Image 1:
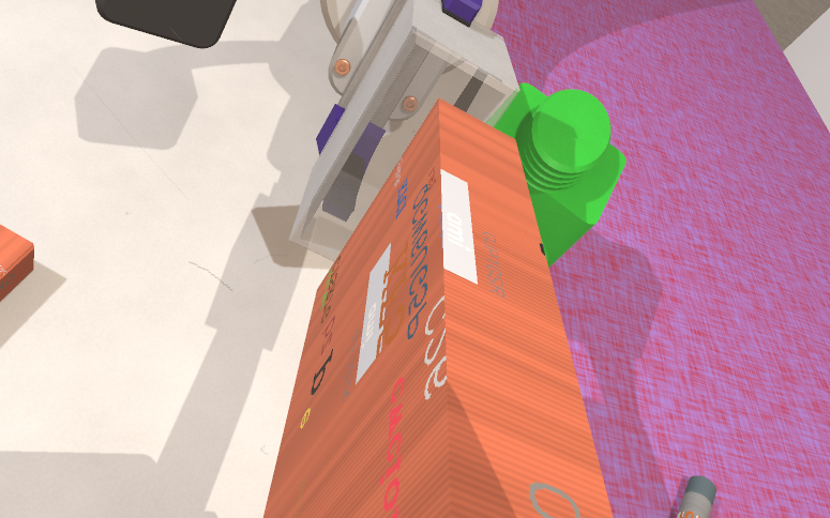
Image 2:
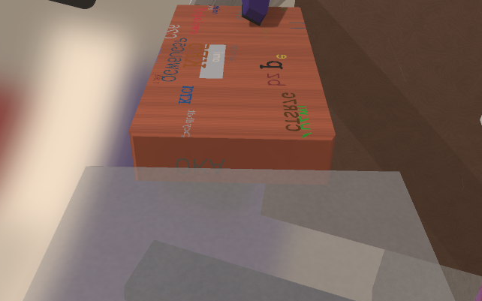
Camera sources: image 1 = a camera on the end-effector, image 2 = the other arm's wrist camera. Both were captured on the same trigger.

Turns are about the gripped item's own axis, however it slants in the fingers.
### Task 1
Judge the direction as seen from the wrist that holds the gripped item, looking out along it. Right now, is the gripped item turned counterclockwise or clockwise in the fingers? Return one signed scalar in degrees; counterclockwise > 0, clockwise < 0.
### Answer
-27.6

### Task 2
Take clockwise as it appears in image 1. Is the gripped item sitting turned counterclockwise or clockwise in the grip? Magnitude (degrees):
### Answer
27.6° clockwise
